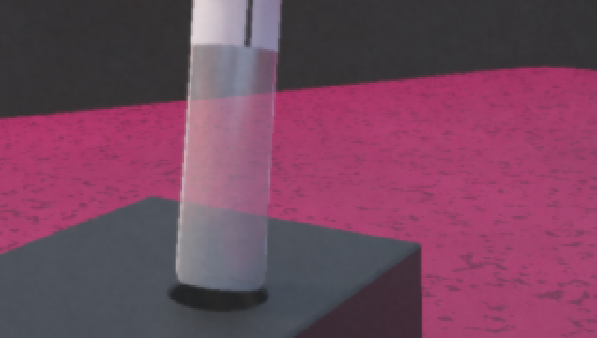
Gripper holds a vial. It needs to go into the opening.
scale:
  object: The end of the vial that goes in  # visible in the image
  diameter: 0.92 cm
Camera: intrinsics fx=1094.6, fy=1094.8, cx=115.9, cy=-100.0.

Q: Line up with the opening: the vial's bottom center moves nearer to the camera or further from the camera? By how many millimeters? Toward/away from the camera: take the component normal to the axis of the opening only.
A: 0.1 mm further
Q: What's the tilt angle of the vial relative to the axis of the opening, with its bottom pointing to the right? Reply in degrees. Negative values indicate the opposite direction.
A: -4
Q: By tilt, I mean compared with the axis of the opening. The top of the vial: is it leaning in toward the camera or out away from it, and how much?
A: Out away from the camera, 11 degrees
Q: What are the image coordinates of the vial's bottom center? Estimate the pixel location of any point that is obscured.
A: [219, 283]
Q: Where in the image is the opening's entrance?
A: [217, 293]
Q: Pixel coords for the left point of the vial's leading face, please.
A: [179, 279]
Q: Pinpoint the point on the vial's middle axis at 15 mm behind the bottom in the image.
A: [228, 136]
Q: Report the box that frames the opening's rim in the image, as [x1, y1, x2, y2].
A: [169, 277, 266, 310]
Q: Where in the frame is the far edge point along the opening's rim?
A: [217, 277]
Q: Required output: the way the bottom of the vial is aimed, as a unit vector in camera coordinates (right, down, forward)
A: [-0.08, 0.98, -0.19]
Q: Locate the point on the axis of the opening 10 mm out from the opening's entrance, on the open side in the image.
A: [217, 196]
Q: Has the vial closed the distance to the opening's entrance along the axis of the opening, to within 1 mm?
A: yes
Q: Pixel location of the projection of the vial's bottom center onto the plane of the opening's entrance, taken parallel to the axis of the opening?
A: [219, 293]
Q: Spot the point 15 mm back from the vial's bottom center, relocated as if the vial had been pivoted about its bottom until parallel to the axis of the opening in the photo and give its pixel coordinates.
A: [219, 139]
